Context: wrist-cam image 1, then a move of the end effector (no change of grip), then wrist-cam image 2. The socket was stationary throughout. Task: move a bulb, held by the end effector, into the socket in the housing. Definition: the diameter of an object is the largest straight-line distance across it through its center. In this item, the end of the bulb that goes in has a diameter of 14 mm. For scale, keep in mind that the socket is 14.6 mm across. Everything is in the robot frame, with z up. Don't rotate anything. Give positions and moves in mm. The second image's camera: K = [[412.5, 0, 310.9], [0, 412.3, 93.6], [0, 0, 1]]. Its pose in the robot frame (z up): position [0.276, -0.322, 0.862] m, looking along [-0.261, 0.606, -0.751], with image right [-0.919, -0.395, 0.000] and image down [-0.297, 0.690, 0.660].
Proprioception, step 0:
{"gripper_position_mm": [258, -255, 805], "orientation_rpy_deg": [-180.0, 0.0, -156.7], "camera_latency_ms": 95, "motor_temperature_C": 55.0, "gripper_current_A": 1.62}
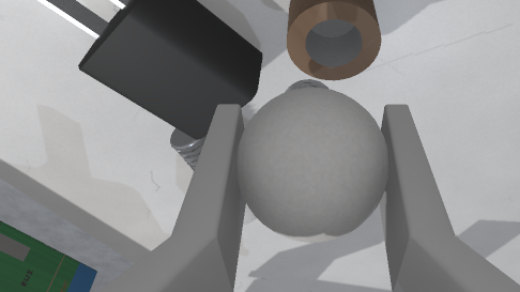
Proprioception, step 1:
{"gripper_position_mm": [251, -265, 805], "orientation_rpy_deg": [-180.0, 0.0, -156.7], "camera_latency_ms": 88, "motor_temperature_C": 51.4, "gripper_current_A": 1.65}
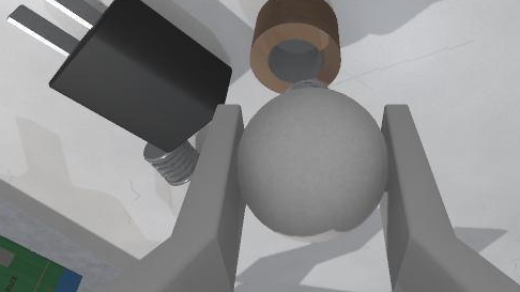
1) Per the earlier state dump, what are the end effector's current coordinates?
[251, -265, 805]
